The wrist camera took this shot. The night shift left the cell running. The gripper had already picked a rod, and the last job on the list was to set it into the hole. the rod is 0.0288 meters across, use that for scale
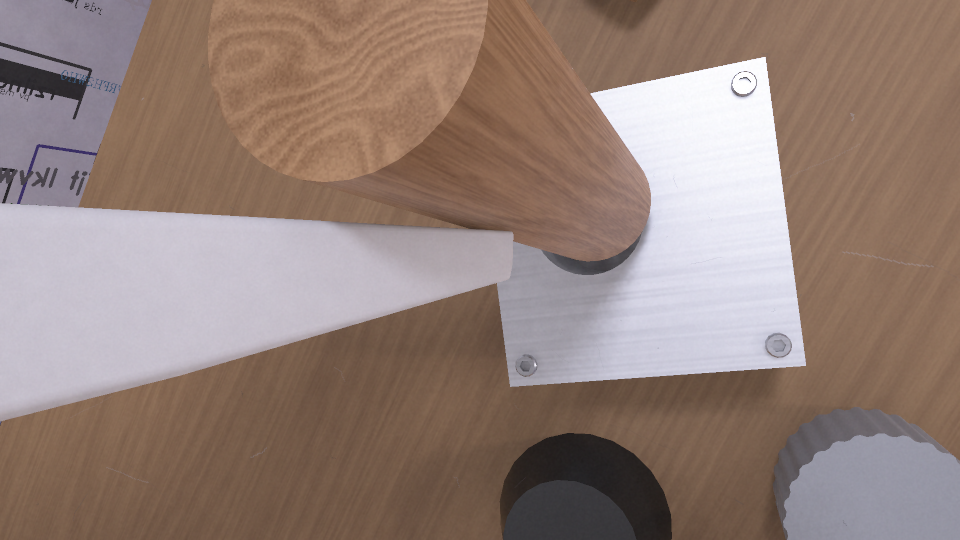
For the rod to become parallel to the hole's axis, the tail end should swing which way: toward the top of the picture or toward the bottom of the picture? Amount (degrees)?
Down, 4.7°
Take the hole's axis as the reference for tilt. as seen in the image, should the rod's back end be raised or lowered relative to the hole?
it should be lowered.
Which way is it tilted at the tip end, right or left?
right
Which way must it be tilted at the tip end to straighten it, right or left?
left
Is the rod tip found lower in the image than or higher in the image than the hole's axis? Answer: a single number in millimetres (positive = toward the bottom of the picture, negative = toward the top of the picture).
-3.7
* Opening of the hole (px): (586, 219)
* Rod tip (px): (590, 202)
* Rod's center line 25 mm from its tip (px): (566, 185)
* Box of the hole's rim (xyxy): [532, 163, 643, 275]
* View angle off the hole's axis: 9.8°
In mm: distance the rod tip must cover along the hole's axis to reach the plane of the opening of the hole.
Unclear from nearly end-on: roughly 1 to 20 mm. A side view would settle it.
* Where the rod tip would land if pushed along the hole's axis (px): (597, 204)
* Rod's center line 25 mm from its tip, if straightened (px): (571, 194)
